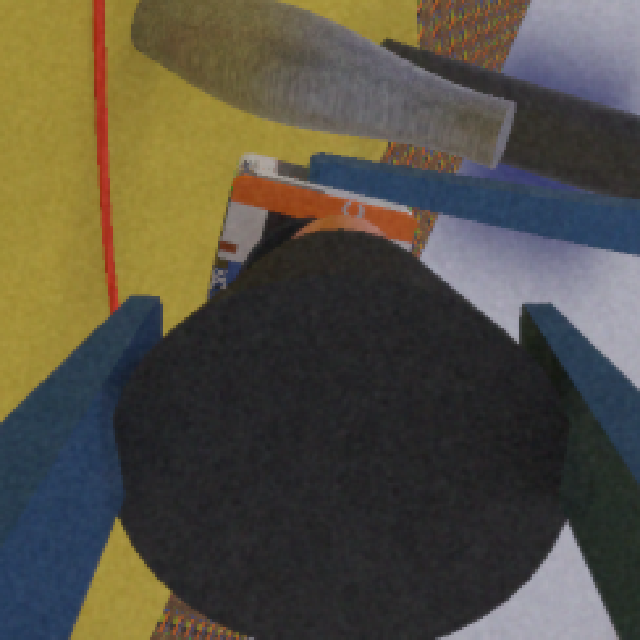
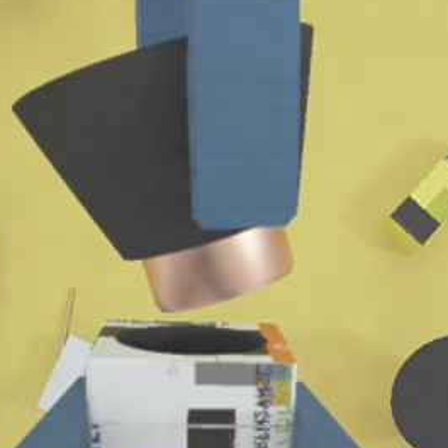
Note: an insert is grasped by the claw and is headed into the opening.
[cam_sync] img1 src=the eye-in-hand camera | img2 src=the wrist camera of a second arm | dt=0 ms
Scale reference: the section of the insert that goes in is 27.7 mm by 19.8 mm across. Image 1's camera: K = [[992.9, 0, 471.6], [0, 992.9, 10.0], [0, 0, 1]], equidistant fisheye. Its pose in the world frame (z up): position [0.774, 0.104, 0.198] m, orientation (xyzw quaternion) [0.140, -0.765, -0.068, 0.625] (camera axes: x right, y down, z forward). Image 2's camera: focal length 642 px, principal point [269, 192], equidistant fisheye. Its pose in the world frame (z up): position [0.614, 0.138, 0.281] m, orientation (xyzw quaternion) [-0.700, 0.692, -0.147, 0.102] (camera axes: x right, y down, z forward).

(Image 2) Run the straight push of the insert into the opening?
Not yet. Swing the insert's back end 18.0° right, pivoting on its tip. Twist it 13.5° clockwise, as seen from its back end. Move the insert 6.6 mm left and 3.9 mm farther from the camera. Then guide it straight in.

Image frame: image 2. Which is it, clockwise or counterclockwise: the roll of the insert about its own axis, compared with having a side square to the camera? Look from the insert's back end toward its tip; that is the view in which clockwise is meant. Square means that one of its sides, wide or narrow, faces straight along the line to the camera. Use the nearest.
Counterclockwise
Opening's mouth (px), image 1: [301, 310]
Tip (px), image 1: [341, 294]
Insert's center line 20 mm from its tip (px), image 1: [340, 377]
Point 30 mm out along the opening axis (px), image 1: [309, 373]
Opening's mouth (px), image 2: [191, 339]
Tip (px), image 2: [227, 289]
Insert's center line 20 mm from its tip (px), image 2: [197, 186]
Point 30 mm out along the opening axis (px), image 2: [195, 185]
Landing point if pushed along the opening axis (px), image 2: [225, 345]
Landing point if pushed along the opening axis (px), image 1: [336, 276]
